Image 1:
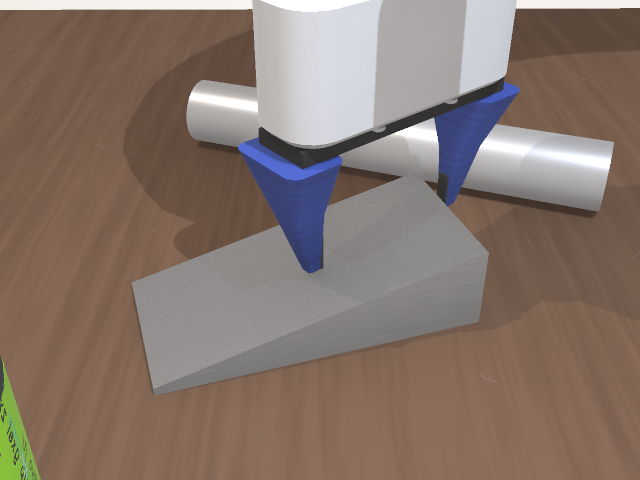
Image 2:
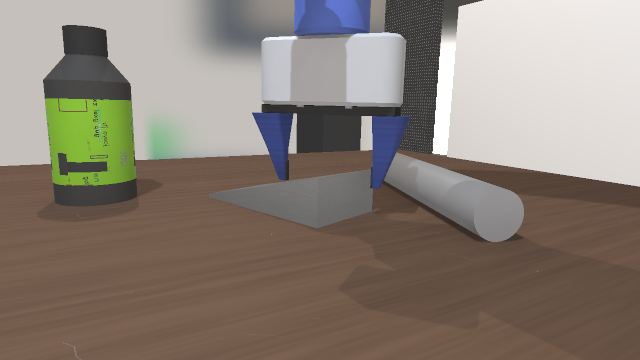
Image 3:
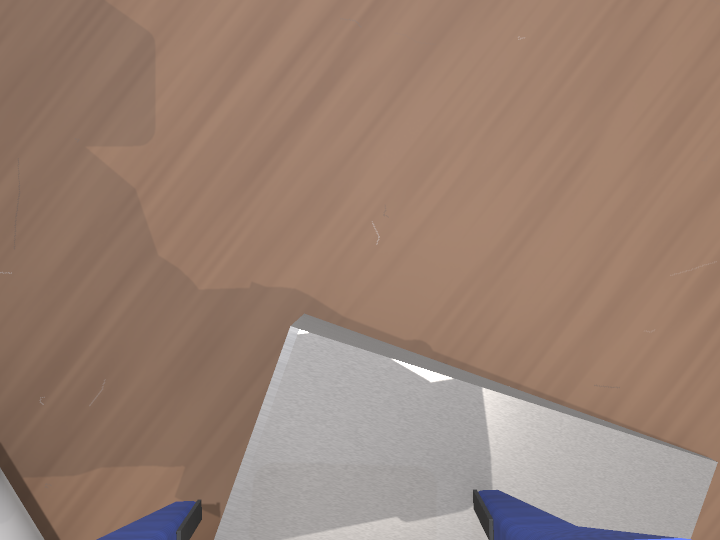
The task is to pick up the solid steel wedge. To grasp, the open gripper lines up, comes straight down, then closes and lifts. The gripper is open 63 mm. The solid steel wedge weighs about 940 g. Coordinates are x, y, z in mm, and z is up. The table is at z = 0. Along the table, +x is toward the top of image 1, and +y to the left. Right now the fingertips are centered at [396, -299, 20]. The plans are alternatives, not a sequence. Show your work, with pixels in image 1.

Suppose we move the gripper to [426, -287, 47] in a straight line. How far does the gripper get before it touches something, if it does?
Path of the gripper's tip: [383, 234] to [351, 134]
Height above the table: 20 mm to 47 mm
Nothing is in the way.
Answer: All the way

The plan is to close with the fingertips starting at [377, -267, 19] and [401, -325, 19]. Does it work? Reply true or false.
Open fingertips: [297, 263] and [450, 227]
Their height above the table: 19 mm
Way in: clear.
The fingers overlap it by 11 mm from their tips.
They meet a corner or a slope.
That's too steep for friction to hold.
Answer: false

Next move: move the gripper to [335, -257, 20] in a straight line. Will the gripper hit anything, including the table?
Path of the gripper's tip: [383, 234] to [262, 342]
Height above the table: 20 mm to 20 mm
After 7 mm, a finger hits the solid steel wedge at [430, 188].
Answer: Yes
